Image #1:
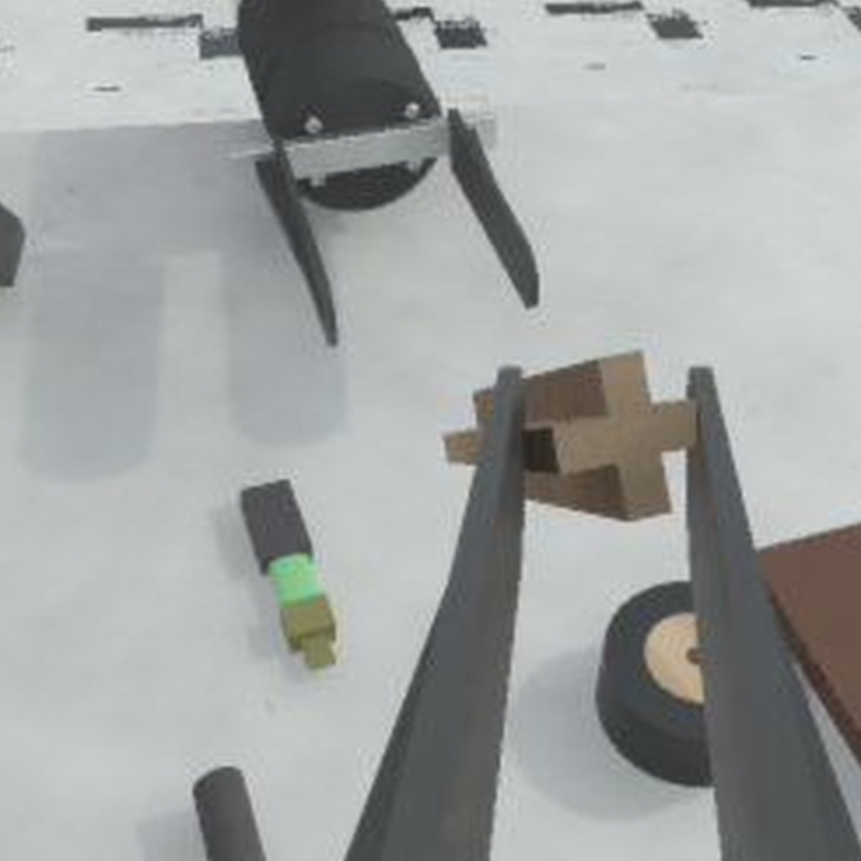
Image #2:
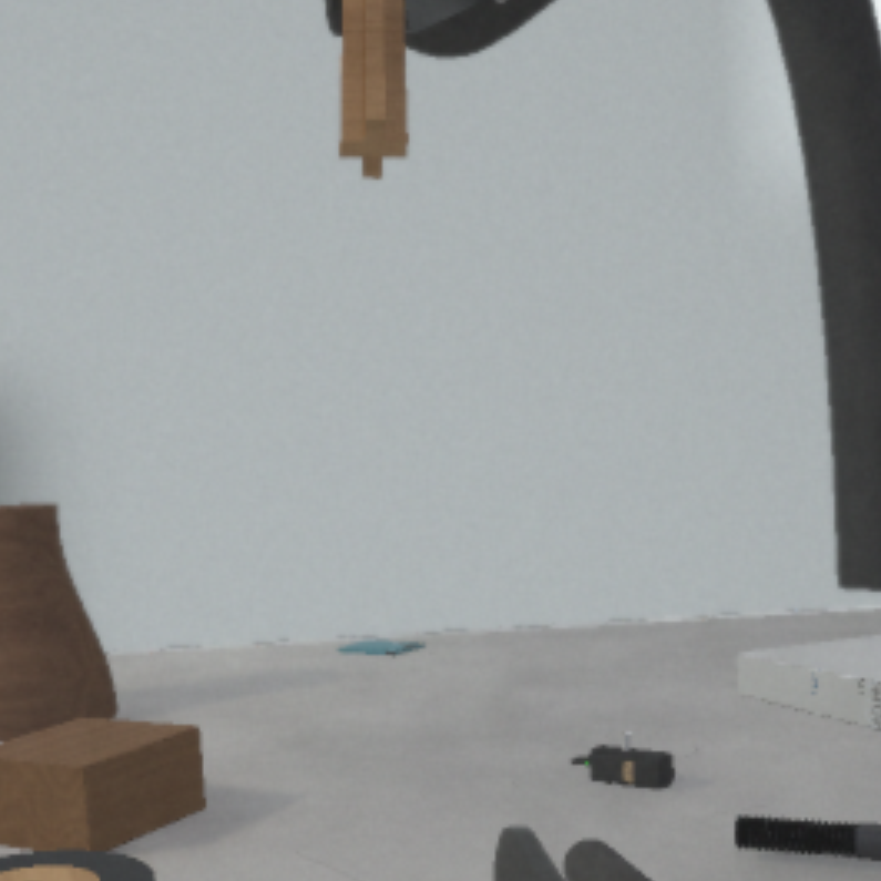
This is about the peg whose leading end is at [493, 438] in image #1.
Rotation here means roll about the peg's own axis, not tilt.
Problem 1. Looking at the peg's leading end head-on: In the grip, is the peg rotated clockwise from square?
yes
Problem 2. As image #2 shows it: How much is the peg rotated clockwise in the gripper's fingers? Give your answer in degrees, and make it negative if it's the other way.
+10.9
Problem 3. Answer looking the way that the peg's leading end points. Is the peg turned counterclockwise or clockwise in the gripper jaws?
counterclockwise
